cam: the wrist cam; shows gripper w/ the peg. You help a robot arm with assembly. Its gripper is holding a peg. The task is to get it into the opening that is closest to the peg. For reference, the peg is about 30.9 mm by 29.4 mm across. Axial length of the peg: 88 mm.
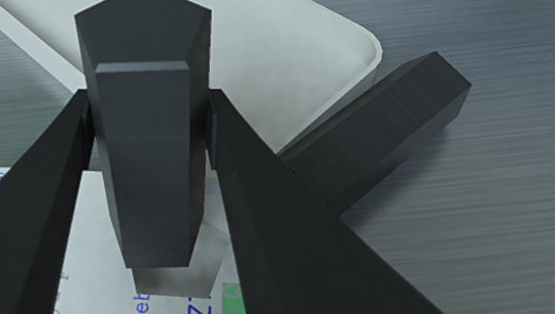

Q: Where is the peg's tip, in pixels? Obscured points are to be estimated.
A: x=156, y=230
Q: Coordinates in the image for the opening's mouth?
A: x=175, y=250
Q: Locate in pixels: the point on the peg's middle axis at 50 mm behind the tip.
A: x=150, y=134
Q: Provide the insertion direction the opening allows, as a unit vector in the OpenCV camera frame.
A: [0.06, 0.72, 0.70]
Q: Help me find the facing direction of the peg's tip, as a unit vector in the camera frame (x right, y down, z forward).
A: [0.04, 0.70, 0.71]
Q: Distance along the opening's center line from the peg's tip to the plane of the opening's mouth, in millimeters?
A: 7.4 mm
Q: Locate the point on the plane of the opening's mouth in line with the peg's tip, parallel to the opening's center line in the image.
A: x=158, y=242
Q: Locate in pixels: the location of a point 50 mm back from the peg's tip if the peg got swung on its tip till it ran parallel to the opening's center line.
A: x=146, y=131
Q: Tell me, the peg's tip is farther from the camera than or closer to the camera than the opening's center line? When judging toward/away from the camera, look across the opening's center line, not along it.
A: farther
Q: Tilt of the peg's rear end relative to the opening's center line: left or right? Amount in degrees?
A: right, 1 degree
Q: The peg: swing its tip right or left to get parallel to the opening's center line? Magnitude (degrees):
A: right, 1 degree
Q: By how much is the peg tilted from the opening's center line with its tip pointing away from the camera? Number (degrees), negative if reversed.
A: 1
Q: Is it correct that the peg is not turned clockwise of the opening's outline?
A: Yes
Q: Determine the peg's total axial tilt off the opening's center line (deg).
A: 2 degrees
